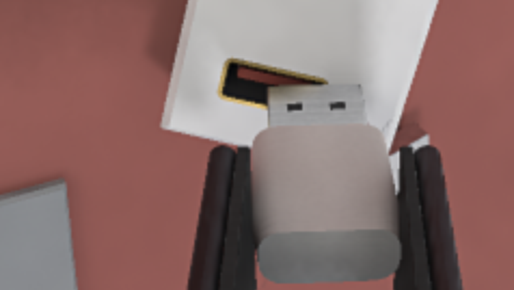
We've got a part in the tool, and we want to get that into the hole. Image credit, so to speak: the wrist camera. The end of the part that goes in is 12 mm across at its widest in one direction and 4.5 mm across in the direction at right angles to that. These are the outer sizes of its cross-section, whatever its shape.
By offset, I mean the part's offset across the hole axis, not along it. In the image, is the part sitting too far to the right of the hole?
Yes

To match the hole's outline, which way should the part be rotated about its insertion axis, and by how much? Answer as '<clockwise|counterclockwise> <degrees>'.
clockwise 14

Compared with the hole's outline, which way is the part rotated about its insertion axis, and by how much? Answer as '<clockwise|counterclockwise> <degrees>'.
counterclockwise 14

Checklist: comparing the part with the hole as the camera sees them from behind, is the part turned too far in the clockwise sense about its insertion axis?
No

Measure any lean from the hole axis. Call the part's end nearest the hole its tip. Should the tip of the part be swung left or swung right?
It should be swung right.

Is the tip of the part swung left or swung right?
It's swung left.

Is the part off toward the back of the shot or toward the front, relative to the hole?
Toward the back

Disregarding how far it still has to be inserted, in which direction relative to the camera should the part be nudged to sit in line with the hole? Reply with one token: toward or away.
toward

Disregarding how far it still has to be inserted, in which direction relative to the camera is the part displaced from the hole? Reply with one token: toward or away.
away
